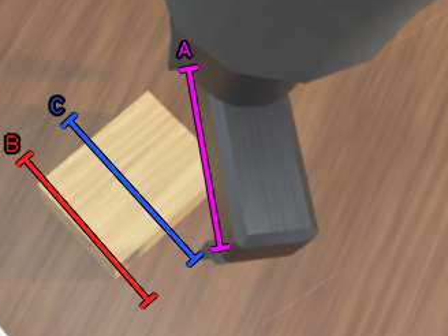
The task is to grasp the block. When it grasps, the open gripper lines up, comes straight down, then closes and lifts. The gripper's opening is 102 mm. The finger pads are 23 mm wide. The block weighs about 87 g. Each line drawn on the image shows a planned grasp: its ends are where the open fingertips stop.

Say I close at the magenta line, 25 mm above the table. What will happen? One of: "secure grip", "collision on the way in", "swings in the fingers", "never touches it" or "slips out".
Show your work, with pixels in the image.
Open fingertips: [188, 68] and [220, 248]
Way in: clear.
The fingers overlap it by 6 mm from their tips.
They meet a corner or a slope.
That's too steep for friction to hold.
Answer: slips out
